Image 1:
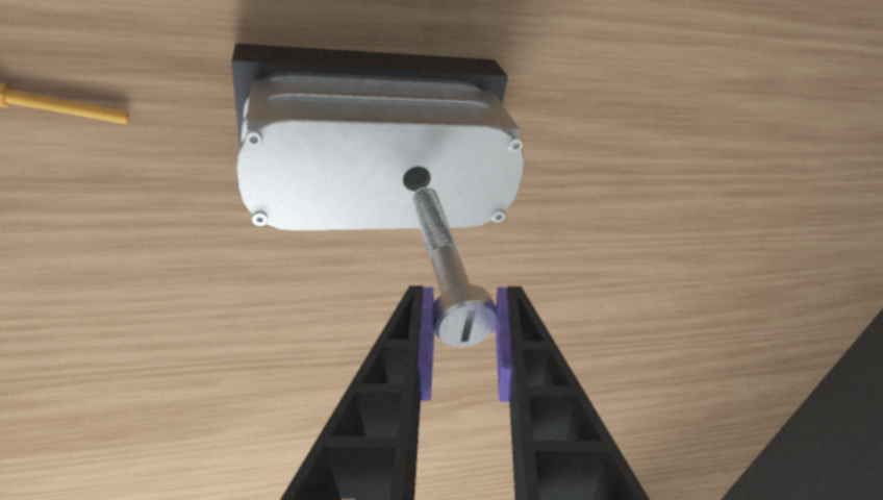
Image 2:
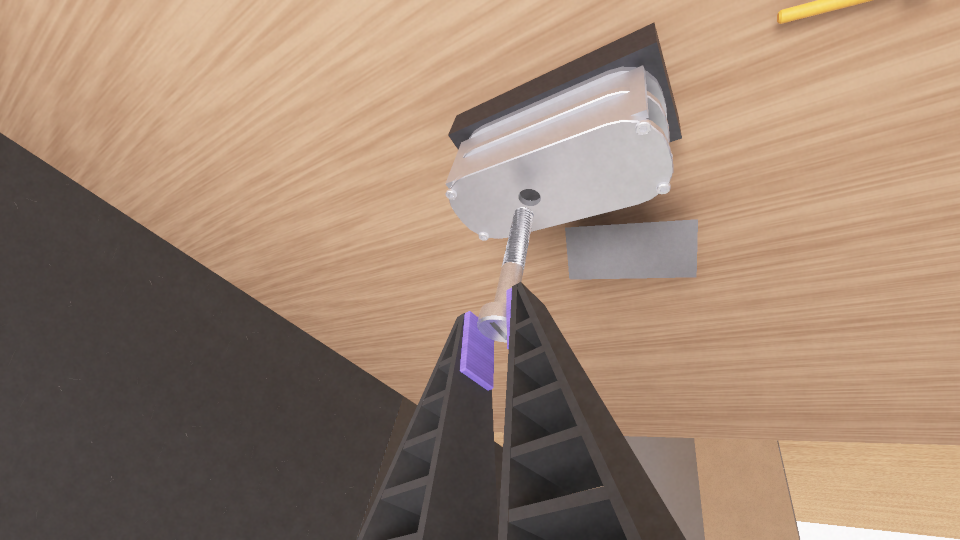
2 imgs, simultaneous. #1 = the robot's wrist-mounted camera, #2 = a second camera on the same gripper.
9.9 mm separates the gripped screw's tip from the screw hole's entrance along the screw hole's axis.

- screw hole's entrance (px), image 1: [416, 179]
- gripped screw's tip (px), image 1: [424, 197]
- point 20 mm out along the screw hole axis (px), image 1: [429, 215]
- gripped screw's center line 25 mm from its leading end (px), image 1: [442, 249]
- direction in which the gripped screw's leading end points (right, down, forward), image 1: [-0.20, -0.62, 0.75]
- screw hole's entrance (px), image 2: [529, 197]
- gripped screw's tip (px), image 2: [523, 214]
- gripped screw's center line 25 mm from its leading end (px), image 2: [513, 262]
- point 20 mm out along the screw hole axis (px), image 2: [522, 233]
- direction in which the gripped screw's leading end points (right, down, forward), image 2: [0.21, -0.77, 0.60]
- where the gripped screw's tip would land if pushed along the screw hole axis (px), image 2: [527, 197]
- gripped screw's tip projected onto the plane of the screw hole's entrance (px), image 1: [419, 180]

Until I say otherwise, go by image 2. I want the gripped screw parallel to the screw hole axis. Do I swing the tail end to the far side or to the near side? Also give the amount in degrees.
0.6° to the far side

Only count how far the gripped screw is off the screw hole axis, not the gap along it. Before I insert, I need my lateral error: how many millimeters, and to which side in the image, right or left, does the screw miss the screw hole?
1 mm, left

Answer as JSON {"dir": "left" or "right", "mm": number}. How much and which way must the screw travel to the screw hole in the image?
{"dir": "right", "mm": 1}

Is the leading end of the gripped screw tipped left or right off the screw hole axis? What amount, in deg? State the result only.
0.2° right

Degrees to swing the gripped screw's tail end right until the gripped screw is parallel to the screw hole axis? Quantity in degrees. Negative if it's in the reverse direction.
0.2
